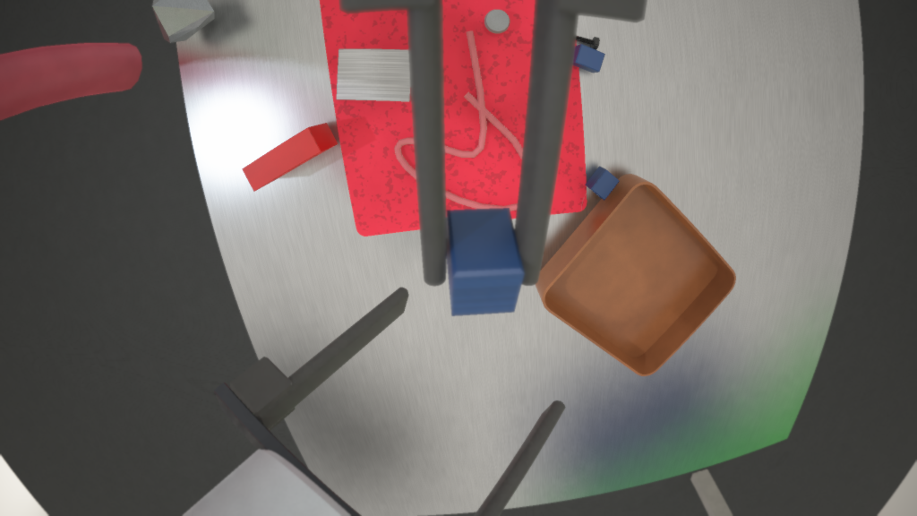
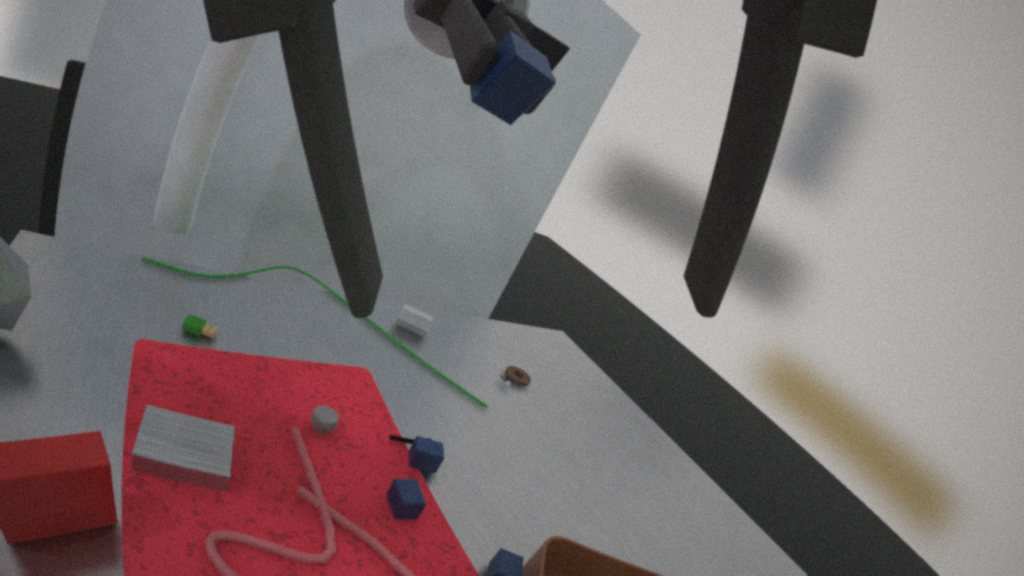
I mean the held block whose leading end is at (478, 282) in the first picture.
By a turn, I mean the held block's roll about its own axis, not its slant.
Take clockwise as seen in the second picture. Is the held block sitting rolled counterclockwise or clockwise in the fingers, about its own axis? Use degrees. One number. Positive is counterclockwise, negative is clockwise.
-5

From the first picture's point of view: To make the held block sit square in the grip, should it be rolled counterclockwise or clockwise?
Clockwise
